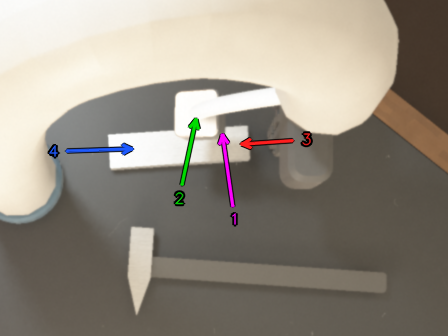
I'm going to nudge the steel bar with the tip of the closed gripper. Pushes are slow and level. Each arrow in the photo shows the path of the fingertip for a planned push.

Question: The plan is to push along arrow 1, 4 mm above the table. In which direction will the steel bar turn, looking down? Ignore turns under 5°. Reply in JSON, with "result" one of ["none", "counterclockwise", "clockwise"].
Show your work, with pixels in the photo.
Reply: The push goes from (232, 205) to (222, 135).
In the photo, it goes mostly up.
The center of mass is at (178, 148).
The push's line passes right of the center of mass.
Pushing up, right of the center of mass, turns it counterclockwise.
Answer: {"result": "counterclockwise"}
